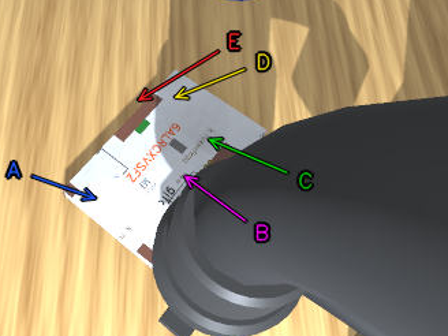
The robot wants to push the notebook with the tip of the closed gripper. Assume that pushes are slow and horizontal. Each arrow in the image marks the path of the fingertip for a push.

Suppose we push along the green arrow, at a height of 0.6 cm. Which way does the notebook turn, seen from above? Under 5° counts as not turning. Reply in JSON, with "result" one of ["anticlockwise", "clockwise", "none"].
{"result": "anticlockwise"}
